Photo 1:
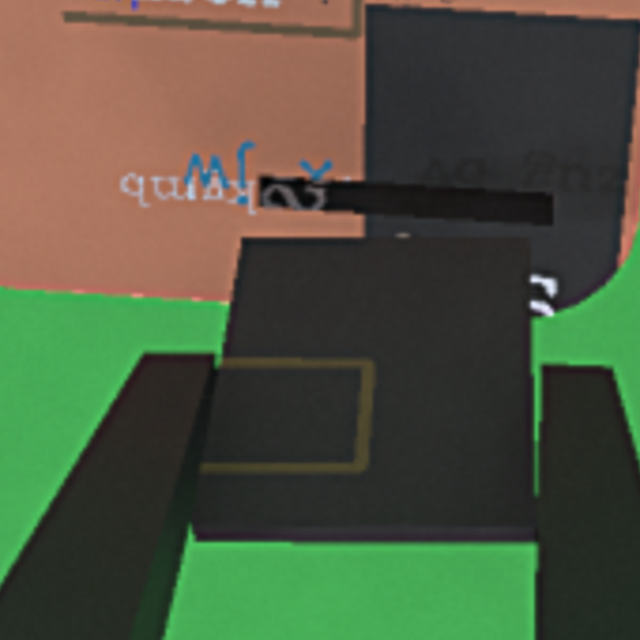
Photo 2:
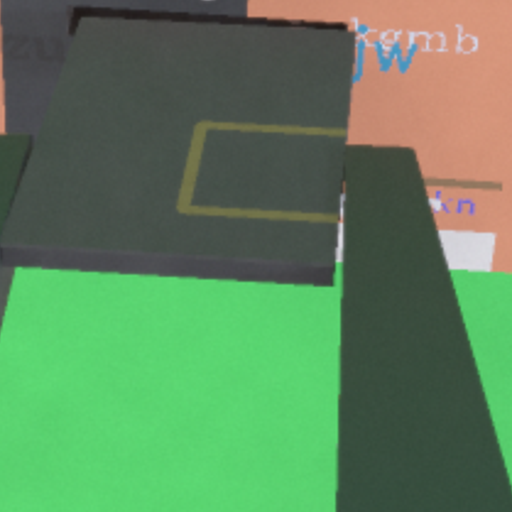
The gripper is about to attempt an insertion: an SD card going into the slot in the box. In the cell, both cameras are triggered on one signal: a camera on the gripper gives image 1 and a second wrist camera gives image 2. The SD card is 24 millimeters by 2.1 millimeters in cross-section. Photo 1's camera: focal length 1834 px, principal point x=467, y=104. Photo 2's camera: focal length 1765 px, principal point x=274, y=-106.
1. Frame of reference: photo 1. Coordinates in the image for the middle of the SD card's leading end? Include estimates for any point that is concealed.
x=386, y=245
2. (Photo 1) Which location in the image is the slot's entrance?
x=405, y=200
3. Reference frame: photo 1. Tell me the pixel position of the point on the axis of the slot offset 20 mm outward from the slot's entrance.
x=384, y=347
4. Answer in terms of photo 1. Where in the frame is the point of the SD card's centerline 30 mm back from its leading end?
x=366, y=513
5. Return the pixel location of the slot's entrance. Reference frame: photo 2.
x=206, y=29
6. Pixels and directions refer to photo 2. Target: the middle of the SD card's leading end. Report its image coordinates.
x=218, y=33
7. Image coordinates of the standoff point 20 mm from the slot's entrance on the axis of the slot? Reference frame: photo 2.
x=185, y=173
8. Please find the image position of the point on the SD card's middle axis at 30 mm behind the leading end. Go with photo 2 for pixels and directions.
x=168, y=249
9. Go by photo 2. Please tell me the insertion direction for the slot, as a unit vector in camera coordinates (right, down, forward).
[0.05, -0.51, 0.86]
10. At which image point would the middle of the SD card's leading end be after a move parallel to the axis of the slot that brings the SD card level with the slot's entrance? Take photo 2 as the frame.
x=221, y=9
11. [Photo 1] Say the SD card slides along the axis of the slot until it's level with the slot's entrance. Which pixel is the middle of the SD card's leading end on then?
x=389, y=221
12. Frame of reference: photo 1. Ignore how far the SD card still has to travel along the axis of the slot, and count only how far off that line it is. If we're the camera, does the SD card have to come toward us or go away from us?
toward us
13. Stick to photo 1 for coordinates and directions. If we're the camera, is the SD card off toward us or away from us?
away from us
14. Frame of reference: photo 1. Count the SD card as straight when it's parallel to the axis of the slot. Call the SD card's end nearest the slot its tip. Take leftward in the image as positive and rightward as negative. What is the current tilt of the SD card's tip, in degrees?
3°
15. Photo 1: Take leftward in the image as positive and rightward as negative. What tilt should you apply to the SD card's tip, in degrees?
-3°
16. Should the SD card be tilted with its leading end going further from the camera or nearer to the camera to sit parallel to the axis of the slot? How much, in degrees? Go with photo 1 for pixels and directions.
Further, 3°
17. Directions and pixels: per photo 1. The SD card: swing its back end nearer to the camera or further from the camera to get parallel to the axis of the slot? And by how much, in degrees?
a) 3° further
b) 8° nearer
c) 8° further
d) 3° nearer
d
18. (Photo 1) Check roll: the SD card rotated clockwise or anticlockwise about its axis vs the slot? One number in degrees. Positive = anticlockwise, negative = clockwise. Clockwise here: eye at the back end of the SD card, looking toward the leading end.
2
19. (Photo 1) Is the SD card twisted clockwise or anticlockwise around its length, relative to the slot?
Anticlockwise
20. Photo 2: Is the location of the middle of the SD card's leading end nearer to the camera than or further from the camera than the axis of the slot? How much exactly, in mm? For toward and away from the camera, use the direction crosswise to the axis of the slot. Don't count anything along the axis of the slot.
Nearer, 2.3 mm
